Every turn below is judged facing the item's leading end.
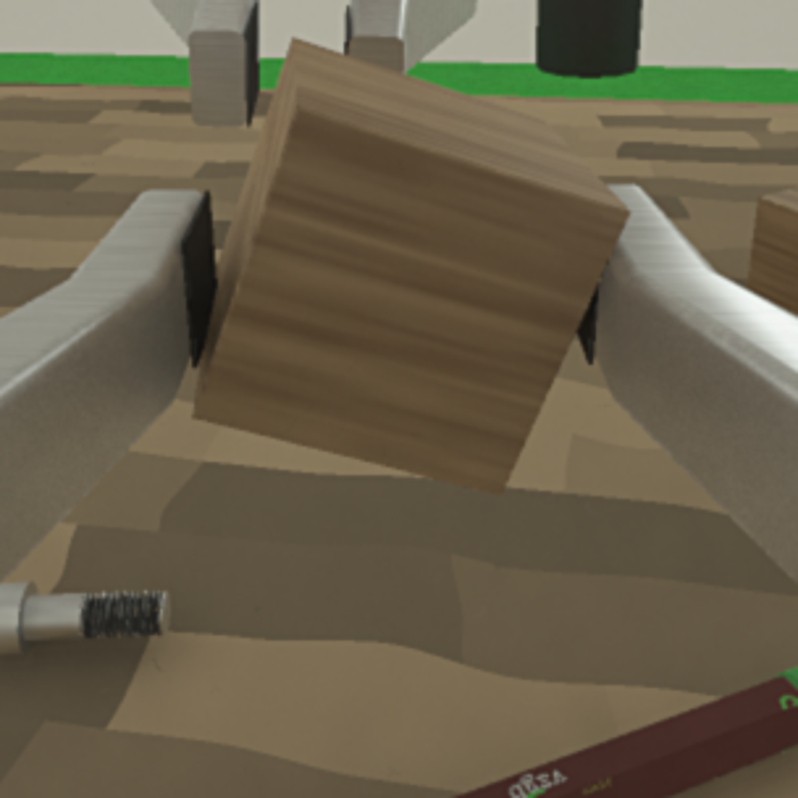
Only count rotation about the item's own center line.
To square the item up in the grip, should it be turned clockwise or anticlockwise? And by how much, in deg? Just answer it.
20.5° clockwise
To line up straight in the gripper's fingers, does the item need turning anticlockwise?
no
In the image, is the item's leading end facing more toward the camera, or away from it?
away
